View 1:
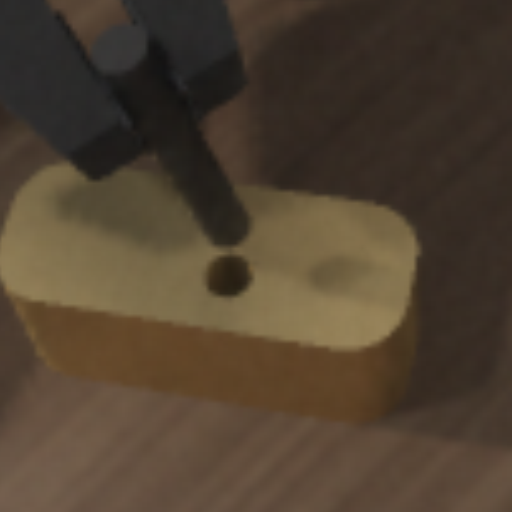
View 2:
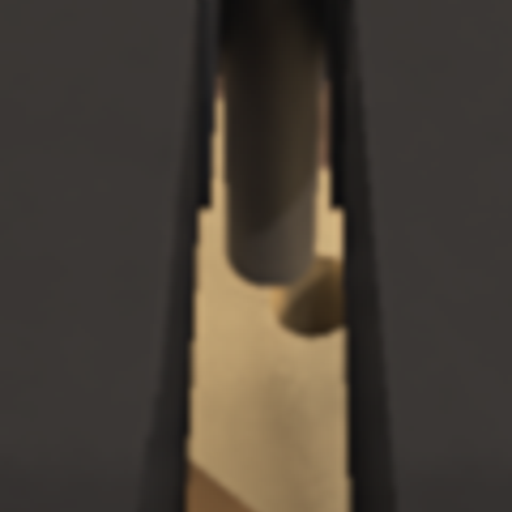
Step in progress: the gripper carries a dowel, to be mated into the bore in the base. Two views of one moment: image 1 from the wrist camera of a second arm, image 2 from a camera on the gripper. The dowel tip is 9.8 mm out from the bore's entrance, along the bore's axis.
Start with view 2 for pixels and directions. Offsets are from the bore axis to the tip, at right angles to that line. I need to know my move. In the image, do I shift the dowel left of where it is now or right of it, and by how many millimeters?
Right of it, 2 mm
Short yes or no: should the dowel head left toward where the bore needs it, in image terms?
No
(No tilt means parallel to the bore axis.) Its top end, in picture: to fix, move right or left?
left
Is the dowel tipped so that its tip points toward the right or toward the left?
Its tip points toward the left.
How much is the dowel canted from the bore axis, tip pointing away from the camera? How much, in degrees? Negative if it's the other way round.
3
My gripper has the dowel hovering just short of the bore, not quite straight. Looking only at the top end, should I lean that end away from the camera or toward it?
Away from the camera.
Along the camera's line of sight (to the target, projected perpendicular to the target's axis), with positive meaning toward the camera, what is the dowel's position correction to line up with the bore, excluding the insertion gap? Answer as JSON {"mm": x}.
{"mm": -1}
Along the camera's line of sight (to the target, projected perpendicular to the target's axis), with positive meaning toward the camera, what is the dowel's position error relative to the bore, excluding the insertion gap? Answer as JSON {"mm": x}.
{"mm": 1}
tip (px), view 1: x=227, y=227
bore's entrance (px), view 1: x=228, y=275
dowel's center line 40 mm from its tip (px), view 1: x=133, y=72
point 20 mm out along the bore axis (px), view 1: x=210, y=200
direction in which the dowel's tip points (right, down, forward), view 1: [0.18, 0.36, 0.92]
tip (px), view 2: x=270, y=247
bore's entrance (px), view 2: x=315, y=296
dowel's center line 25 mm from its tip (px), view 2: x=272, y=47
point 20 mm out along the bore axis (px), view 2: x=273, y=153
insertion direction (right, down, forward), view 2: [0.16, 0.65, 0.74]
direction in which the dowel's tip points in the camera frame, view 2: [-0.01, 0.65, 0.76]
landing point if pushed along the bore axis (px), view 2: x=291, y=313
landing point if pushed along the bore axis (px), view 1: x=235, y=262
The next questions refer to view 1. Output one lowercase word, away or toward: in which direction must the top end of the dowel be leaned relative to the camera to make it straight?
away
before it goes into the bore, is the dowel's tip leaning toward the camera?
no
